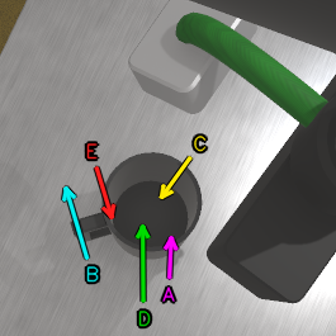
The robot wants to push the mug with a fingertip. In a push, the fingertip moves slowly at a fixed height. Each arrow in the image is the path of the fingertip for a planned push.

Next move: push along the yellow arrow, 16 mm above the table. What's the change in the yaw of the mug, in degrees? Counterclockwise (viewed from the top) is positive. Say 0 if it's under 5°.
0
